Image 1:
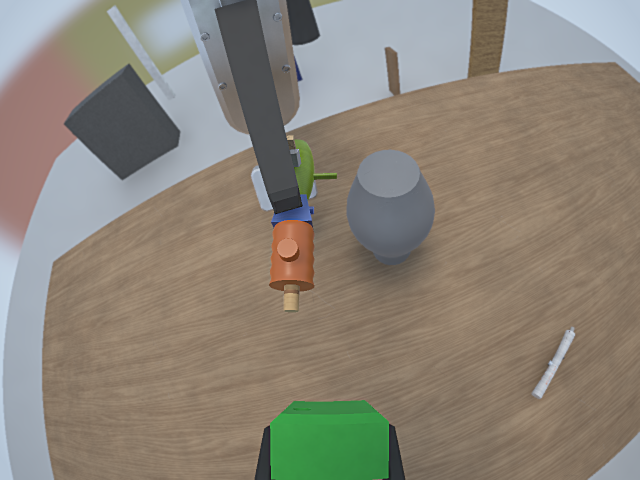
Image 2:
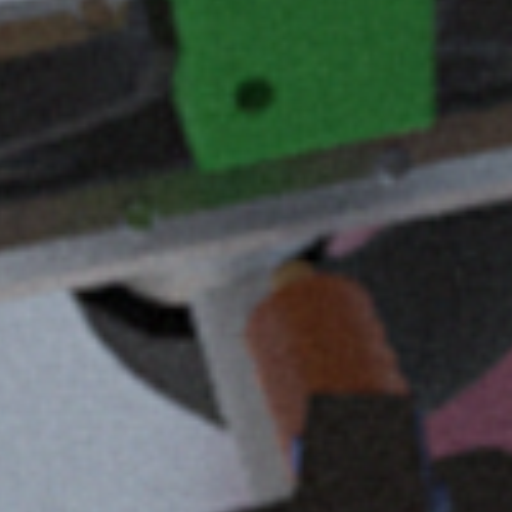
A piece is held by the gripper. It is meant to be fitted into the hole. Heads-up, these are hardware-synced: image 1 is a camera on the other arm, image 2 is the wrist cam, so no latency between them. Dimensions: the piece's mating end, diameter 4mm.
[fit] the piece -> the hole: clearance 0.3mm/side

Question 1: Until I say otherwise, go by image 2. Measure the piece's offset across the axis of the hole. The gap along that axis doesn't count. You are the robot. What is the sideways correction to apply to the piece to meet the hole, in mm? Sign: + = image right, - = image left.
+3 mm
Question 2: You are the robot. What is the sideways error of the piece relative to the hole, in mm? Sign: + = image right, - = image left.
-3 mm
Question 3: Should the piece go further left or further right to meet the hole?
right
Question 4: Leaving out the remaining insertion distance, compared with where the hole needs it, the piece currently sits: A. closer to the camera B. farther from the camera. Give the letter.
B
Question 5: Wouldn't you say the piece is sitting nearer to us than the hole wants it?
No
